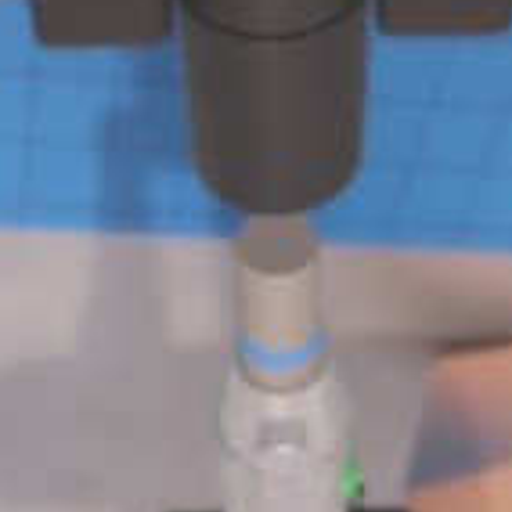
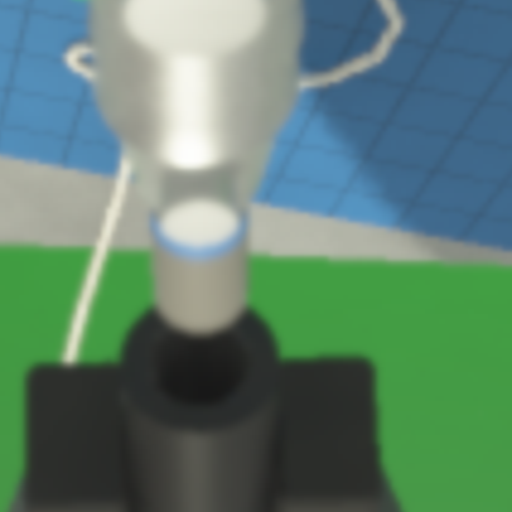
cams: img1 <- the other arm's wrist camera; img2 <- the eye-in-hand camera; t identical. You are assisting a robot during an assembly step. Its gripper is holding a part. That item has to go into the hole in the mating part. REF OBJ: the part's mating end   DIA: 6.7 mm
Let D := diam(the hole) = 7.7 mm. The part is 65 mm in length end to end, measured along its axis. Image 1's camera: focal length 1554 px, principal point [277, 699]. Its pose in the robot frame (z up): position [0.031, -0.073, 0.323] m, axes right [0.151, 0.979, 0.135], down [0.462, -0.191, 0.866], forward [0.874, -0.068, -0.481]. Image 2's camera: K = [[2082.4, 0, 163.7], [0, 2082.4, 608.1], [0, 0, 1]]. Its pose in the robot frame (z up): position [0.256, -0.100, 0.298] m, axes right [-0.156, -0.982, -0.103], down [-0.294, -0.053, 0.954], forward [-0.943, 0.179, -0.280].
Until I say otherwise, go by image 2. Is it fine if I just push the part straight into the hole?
Yes. It's lined up and straight, so slide it straight in.
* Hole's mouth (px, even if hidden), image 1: [277, 145]
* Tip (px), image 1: [277, 242]
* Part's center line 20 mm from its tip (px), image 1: [281, 387]
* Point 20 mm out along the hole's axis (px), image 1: [281, 314]
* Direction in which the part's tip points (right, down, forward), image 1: [-0.02, -0.38, -0.93]
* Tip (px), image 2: [201, 293]
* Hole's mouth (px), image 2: [199, 361]
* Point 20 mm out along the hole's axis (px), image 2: [196, 213]
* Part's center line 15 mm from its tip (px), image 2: [198, 170]
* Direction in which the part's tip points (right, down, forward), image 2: [0.03, 0.40, 0.92]
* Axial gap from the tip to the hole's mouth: 10 mm
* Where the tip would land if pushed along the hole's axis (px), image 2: [202, 364]
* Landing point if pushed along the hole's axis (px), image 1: [274, 149]
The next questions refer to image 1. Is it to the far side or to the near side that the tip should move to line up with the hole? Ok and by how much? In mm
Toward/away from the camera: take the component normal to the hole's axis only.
0 mm
